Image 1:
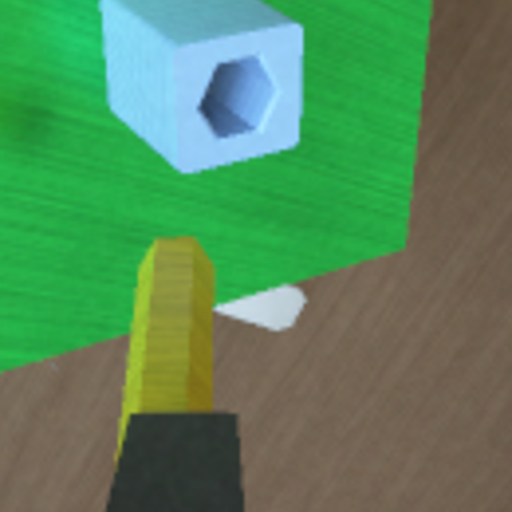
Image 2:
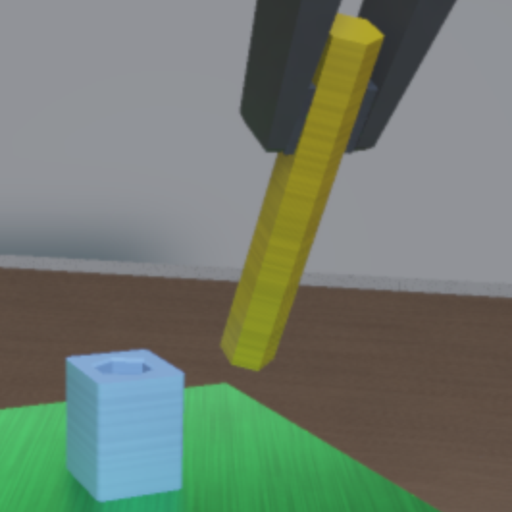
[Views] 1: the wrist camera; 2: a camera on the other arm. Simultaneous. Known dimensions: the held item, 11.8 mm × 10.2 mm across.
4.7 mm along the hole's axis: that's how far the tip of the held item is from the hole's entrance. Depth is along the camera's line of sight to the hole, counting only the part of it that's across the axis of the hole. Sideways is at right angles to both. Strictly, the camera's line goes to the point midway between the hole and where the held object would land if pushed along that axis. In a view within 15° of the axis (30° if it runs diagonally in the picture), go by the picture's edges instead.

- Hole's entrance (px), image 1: [240, 99]
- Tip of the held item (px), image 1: [176, 266]
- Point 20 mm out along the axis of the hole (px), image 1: [309, 151]
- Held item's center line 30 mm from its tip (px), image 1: [169, 376]
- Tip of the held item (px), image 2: [246, 351]
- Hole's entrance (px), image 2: [124, 366]
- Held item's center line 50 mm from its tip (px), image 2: [310, 154]
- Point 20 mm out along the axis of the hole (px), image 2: [125, 275]
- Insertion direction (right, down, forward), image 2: [-0.02, 0.98, 0.20]
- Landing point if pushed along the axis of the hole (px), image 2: [246, 372]
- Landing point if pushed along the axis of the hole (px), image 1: [163, 253]

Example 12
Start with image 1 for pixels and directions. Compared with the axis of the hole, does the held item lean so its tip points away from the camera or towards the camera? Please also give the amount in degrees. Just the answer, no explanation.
Away, 21.2°

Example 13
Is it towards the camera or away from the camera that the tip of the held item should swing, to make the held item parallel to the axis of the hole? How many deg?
Towards, 21.2°

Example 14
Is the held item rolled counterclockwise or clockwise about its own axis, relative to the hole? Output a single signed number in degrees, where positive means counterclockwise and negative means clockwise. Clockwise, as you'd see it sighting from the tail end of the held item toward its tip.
0.0

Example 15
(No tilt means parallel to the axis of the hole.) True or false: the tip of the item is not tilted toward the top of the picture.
False

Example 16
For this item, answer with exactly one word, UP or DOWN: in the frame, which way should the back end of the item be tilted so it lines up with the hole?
UP

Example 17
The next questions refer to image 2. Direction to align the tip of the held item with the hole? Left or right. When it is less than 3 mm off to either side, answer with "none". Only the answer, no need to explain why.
Left

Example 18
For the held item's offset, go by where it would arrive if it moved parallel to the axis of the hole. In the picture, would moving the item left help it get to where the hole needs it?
Yes

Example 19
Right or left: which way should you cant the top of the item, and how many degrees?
Left, 10.5 degrees

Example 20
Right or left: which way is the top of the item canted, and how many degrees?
Right, 10.5 degrees
